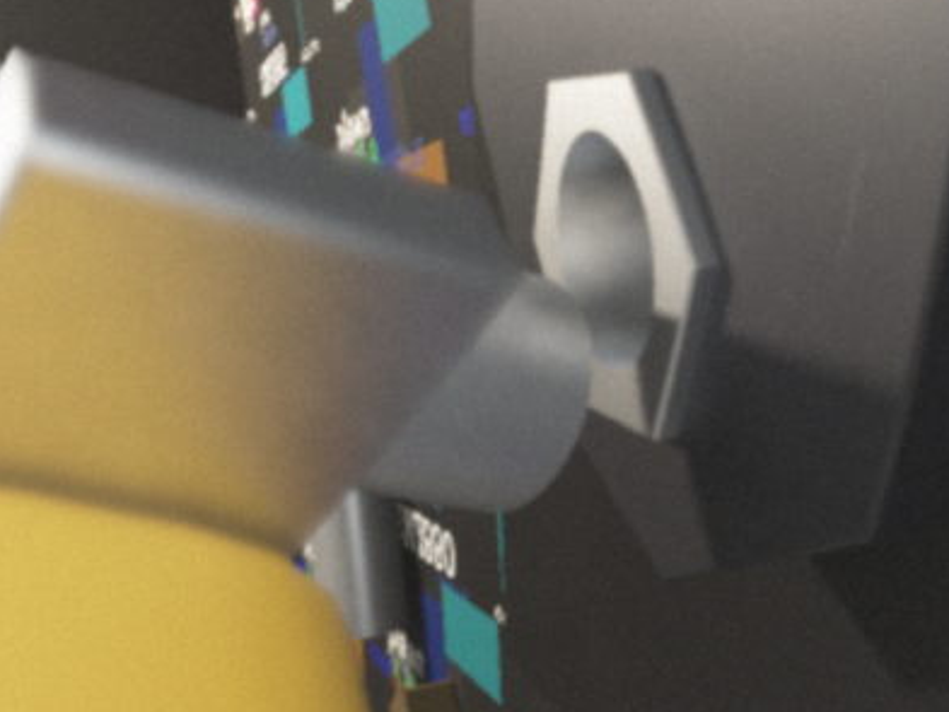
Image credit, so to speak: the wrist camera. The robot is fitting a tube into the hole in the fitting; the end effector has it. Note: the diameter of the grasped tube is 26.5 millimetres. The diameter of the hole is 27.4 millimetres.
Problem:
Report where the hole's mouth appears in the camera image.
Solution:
[602, 251]
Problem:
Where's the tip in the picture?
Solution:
[510, 393]
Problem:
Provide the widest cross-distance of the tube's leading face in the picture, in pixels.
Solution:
242 px
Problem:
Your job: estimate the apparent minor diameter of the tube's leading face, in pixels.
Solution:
144 px
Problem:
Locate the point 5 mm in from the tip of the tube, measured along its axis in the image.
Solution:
[475, 386]
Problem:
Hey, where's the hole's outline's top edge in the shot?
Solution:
[581, 131]
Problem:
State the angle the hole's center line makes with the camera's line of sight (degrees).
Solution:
67°
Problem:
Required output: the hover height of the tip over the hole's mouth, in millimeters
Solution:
12.8 mm
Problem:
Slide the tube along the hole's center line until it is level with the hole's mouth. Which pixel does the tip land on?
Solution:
[614, 373]
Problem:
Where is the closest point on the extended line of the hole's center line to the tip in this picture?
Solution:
[497, 269]
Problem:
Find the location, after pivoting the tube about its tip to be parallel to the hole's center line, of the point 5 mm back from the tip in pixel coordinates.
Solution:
[467, 401]
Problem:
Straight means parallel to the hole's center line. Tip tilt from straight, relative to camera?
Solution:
22° away from the camera.
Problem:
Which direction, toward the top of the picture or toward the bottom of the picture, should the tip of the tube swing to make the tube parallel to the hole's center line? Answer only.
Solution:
Up
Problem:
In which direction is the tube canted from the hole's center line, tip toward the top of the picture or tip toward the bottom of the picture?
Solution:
Down
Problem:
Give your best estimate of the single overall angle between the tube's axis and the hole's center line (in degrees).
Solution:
28°
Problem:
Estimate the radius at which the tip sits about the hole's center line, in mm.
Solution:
13.9 mm
